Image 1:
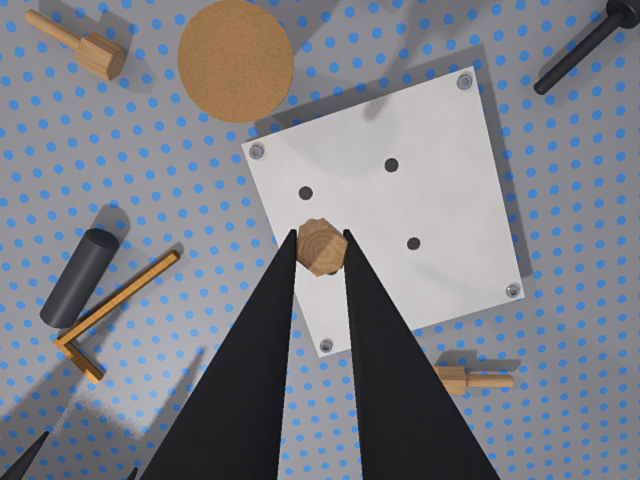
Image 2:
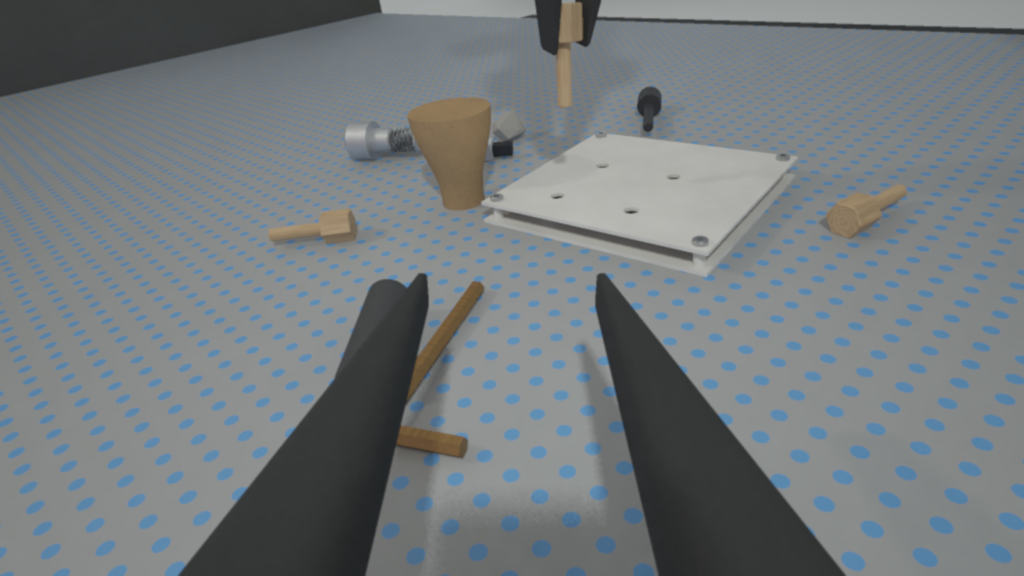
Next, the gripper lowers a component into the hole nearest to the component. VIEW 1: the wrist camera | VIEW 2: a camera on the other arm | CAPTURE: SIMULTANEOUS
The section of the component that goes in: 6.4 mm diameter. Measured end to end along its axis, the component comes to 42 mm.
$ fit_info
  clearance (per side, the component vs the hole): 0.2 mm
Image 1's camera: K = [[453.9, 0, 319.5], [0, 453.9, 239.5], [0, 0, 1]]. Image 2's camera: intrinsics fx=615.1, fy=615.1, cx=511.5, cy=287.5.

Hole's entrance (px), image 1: [305, 193]
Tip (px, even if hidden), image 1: [312, 226]
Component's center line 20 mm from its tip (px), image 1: [316, 236]
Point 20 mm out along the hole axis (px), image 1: [304, 200]
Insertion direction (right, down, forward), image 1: [0.00, -0.26, 0.96]
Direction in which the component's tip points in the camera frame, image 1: [-0.09, -0.21, 0.97]
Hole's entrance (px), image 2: [557, 195]
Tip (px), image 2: [564, 107]
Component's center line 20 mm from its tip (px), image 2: [563, 59]
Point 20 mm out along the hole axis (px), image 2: [554, 156]
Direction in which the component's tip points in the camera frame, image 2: [0.06, 0.90, 0.44]
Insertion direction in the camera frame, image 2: [0.11, 0.85, 0.52]
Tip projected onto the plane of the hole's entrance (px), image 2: [570, 196]
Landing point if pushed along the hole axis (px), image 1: [313, 205]
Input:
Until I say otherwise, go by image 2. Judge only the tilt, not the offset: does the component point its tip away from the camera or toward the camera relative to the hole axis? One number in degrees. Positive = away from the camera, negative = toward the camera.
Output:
-6
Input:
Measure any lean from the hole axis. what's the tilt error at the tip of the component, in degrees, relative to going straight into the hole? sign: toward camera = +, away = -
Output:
+6°
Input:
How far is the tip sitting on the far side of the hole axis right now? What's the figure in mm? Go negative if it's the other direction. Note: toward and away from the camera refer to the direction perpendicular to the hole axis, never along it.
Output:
-2
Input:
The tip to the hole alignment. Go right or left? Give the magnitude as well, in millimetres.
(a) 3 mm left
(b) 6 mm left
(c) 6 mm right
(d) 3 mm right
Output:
b
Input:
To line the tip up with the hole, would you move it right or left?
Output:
Left
